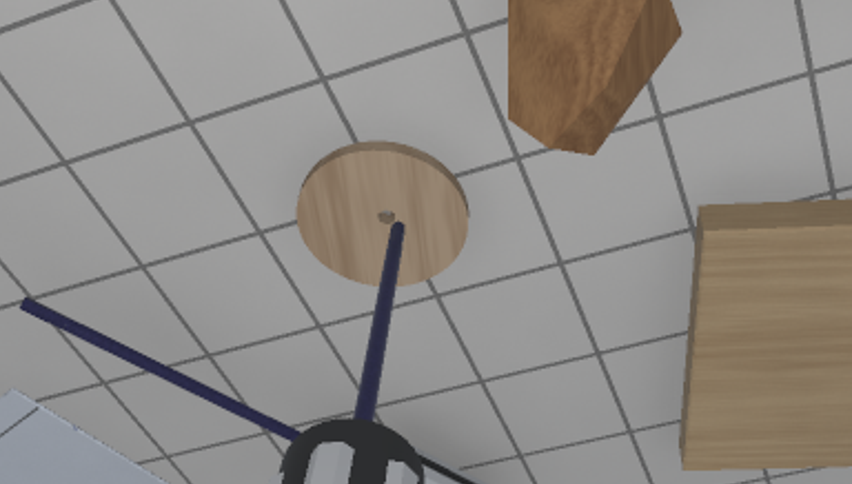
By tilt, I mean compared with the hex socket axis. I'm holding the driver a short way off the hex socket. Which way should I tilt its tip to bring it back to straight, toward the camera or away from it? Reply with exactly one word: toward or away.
toward
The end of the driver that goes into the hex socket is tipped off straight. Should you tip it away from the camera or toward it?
toward
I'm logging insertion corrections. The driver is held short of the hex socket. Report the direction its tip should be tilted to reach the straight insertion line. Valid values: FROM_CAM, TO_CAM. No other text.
TO_CAM
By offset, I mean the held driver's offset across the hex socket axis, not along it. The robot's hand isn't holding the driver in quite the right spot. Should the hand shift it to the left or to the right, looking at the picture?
It should shift it to the left.
